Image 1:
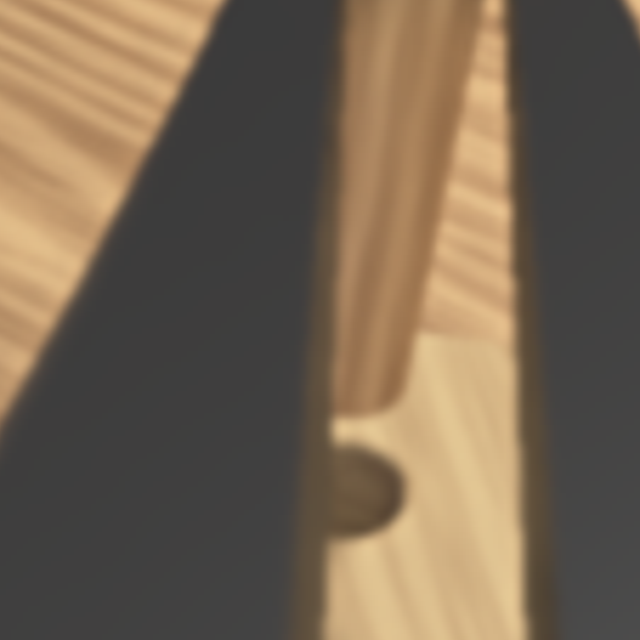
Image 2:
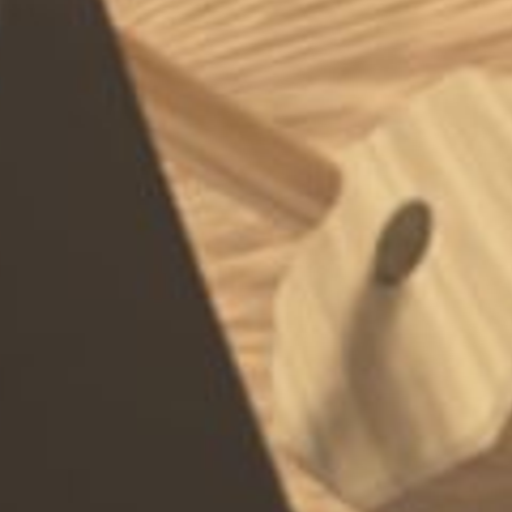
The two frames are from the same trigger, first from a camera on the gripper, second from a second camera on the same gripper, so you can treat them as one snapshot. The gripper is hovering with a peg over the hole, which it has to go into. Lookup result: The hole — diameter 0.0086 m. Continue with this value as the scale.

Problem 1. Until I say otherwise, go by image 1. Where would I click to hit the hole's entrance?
x=340, y=488

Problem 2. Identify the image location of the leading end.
x=346, y=373

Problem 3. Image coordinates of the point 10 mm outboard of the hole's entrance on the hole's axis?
x=343, y=383

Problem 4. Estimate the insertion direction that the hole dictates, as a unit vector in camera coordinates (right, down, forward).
[-0.04, 0.82, 0.56]

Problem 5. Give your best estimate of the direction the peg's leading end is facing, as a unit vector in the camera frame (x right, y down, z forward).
[-0.14, 0.82, 0.56]

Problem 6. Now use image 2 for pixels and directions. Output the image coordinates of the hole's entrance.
x=400, y=242

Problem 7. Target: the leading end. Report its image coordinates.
x=312, y=196

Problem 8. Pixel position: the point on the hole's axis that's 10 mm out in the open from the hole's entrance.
x=317, y=202

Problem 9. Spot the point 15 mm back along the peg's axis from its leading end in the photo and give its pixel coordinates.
x=187, y=120

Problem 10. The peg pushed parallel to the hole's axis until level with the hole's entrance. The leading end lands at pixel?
x=400, y=240

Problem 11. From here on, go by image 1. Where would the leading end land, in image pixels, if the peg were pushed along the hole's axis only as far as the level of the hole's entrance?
x=343, y=486

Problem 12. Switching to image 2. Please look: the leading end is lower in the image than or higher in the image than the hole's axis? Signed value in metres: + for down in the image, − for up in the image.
0.000

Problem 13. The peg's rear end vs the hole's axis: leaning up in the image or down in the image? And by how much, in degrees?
Up, 5 deg
